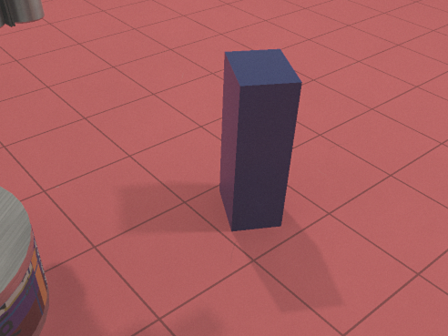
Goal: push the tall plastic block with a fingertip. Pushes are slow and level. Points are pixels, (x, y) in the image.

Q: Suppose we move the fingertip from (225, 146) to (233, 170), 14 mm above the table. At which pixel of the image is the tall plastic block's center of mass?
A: (254, 144)

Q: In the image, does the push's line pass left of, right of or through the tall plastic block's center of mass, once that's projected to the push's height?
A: Left of it

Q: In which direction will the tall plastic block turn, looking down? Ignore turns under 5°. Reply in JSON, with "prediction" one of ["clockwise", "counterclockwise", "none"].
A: {"prediction": "counterclockwise"}
